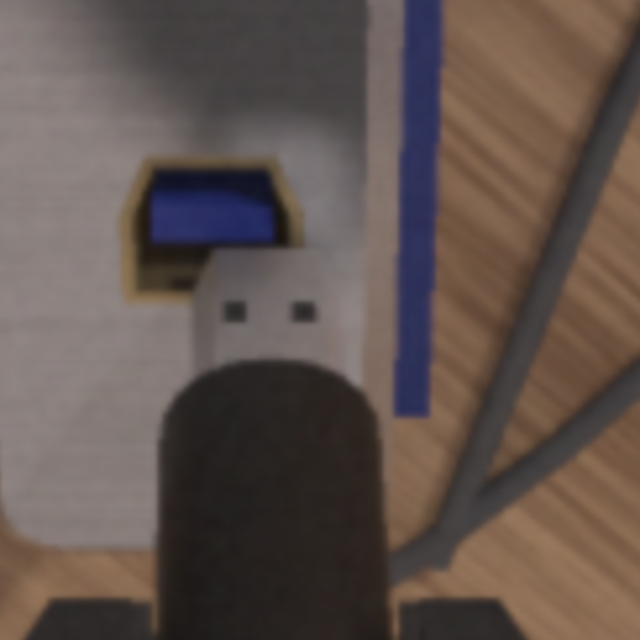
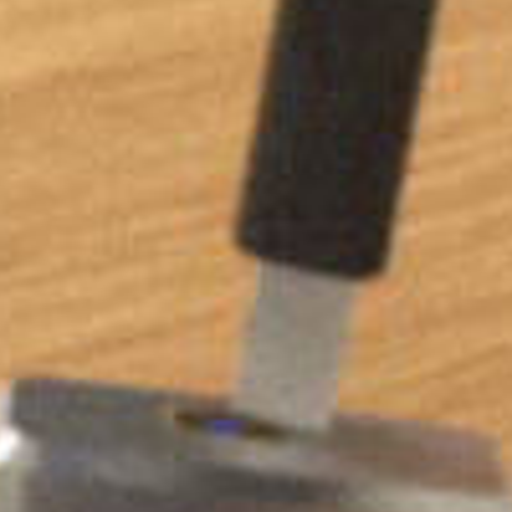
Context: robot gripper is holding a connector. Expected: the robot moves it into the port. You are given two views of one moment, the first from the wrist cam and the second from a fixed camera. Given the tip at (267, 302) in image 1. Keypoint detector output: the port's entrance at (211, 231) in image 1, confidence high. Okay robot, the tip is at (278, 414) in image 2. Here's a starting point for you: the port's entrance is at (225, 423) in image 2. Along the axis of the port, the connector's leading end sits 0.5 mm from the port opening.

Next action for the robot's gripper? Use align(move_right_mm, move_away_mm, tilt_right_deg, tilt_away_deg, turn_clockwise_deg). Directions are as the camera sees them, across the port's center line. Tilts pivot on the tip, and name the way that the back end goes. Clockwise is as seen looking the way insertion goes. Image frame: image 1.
align(-3.1, -3.9, -2, -3, -1)
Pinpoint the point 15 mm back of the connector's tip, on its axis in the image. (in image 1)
(270, 485)
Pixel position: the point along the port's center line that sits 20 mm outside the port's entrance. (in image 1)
(196, 459)
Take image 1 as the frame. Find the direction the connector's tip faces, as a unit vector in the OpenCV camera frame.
[0.00, -0.70, 0.72]
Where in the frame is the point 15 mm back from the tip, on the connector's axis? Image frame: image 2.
(315, 222)
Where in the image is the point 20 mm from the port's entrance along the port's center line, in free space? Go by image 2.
(258, 162)
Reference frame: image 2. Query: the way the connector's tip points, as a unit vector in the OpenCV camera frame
[-0.21, 0.94, 0.27]
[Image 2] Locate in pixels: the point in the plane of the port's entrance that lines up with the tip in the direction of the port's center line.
(277, 420)
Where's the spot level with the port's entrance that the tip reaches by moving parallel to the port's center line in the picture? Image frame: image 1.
(267, 297)
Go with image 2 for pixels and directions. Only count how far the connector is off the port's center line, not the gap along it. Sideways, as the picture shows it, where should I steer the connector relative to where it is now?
Further left
